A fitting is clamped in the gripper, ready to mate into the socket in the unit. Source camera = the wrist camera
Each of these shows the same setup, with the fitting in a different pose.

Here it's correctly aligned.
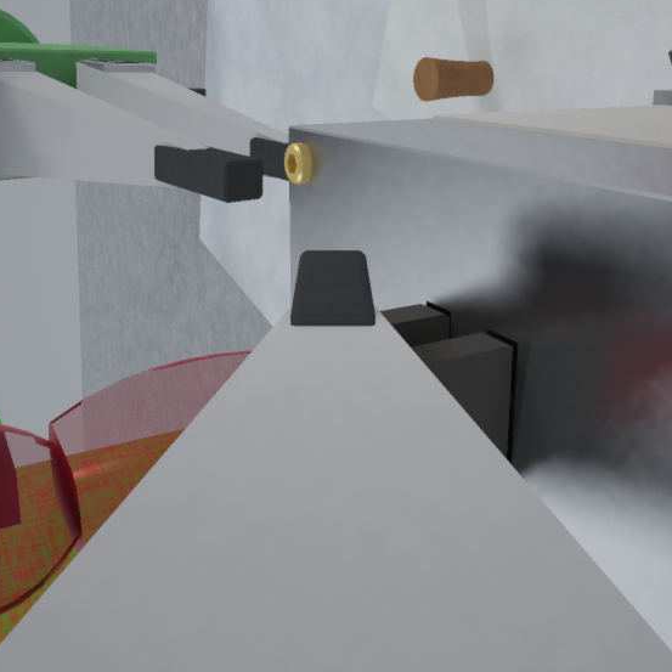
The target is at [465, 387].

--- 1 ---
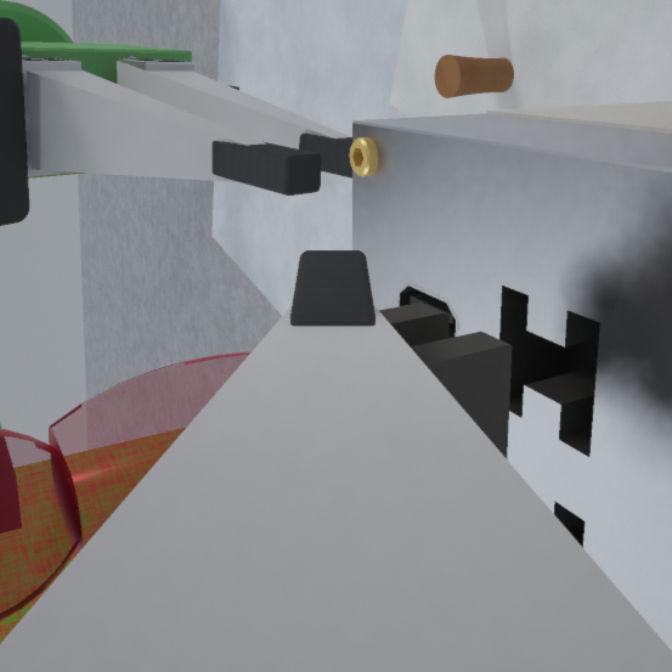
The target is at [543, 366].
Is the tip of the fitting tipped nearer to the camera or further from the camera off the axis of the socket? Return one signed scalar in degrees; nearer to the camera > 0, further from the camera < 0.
0

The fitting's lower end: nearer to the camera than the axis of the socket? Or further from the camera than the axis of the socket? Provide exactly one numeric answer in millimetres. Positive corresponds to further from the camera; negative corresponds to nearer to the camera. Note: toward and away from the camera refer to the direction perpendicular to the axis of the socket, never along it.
0.0

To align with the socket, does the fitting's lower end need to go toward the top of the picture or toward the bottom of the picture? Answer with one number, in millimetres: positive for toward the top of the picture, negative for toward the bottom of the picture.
0.0

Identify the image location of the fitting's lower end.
[464, 386]

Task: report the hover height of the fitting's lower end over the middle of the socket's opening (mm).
12.3 mm

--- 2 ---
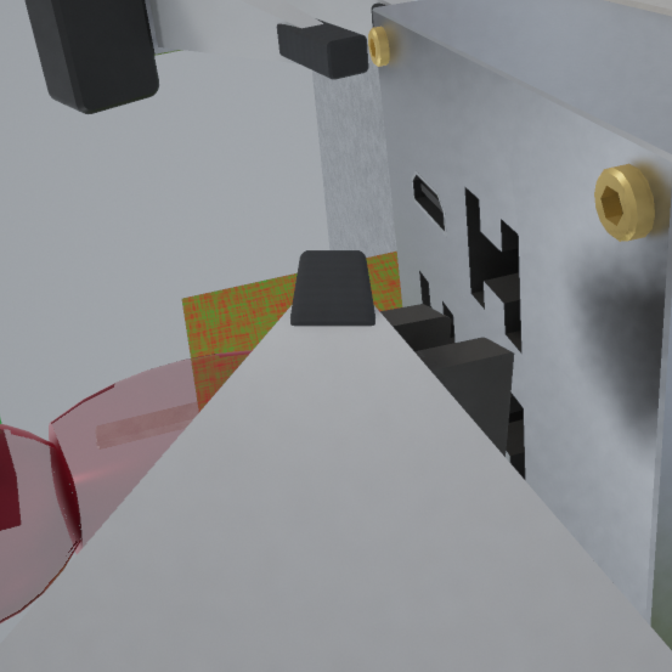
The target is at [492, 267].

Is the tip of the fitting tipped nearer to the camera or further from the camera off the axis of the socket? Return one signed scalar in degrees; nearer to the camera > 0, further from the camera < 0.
-19

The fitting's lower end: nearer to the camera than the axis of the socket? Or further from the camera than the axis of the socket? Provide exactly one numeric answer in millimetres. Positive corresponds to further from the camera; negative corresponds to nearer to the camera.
-6.9

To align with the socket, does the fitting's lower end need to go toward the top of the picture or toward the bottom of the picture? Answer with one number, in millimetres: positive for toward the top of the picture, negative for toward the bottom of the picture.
13.9

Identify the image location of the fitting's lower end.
[464, 390]

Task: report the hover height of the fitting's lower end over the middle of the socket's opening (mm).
9.7 mm

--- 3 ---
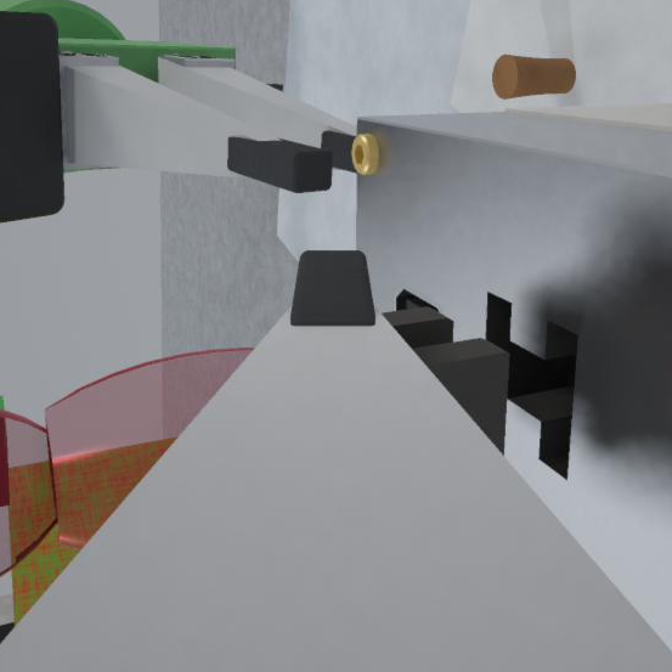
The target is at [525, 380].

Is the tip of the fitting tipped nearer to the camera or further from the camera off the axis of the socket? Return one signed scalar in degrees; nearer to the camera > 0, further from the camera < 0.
0

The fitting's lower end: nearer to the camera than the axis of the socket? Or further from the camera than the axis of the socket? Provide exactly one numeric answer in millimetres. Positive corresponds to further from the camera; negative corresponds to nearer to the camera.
2.2

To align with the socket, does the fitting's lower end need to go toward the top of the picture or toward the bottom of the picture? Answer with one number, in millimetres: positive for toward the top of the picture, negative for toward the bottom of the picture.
0.3

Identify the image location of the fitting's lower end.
[466, 393]

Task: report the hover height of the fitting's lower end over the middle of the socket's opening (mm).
6.8 mm

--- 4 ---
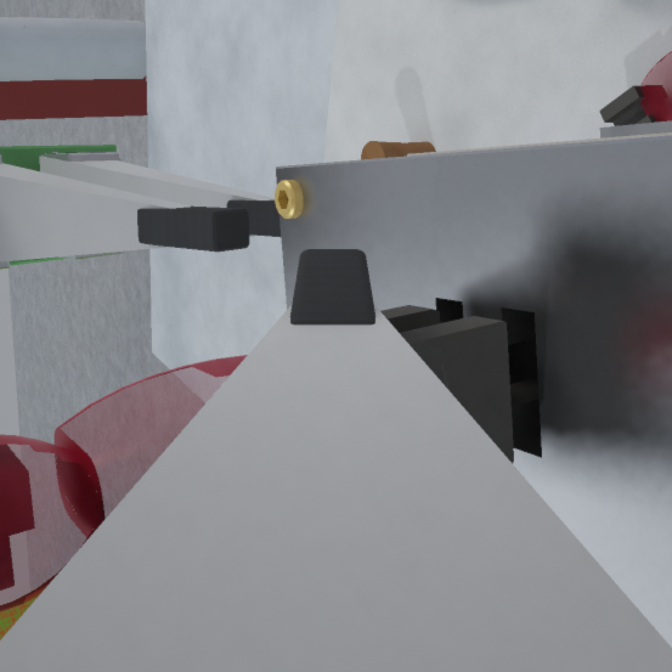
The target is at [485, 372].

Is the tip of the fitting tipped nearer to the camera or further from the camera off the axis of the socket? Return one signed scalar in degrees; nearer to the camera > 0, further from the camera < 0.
0

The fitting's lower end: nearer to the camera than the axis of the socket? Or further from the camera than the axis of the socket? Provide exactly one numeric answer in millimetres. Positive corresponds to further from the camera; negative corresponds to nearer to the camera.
0.0

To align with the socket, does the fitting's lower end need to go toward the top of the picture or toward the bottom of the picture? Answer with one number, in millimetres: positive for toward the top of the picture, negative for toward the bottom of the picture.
0.0

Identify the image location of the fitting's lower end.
[462, 379]

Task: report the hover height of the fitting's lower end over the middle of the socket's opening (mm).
3.8 mm
